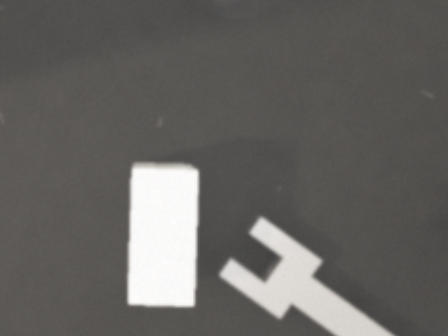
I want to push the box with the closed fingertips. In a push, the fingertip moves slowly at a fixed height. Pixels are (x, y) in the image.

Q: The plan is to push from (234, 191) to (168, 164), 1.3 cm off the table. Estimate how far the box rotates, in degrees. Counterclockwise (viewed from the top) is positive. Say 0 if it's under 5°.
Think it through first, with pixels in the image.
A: In the image, it goes mostly left.
The center of mass is at (161, 228).
The push's line passes above the center of mass.
Pushing left, above the center of mass, turns it counterclockwise.
Answer: 34
